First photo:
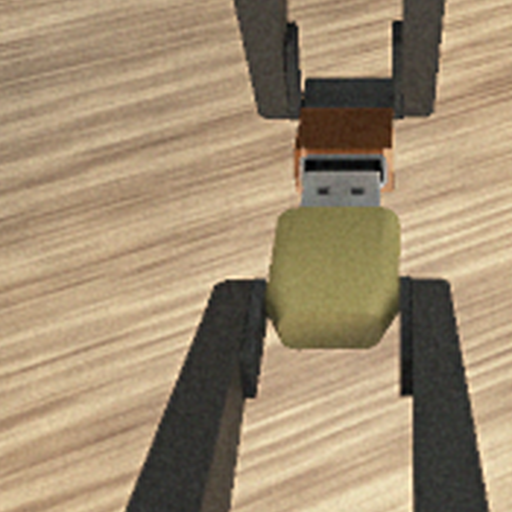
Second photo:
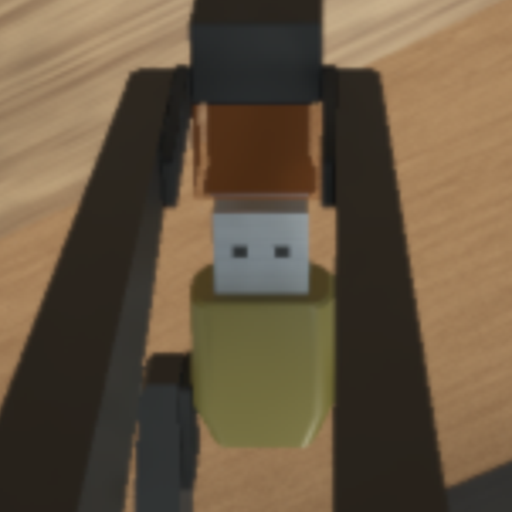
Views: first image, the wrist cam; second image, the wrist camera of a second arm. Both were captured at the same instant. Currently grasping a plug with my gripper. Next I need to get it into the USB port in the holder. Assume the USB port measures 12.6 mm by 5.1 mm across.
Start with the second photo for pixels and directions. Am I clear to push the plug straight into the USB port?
Yes. It's lined up and straight, so guide it straight in.

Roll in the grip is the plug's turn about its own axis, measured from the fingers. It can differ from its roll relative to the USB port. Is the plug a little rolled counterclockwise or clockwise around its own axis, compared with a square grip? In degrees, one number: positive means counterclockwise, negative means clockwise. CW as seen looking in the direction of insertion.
0

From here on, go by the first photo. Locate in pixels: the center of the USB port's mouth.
(343, 171)

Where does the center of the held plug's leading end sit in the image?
(342, 182)

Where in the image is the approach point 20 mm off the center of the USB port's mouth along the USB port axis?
(337, 248)

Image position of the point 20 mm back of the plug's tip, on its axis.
(335, 261)

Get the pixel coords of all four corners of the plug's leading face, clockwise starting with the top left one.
(304, 171), (380, 170), (380, 193), (305, 194)

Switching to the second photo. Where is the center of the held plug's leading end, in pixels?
(260, 201)

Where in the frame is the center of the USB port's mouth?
(260, 179)

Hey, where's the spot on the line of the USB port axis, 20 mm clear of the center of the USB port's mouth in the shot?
(262, 315)

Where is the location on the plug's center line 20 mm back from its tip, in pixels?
(263, 335)

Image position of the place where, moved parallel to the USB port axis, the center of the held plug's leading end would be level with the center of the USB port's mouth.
(260, 179)

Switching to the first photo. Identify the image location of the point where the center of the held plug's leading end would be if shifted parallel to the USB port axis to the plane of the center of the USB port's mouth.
(343, 171)
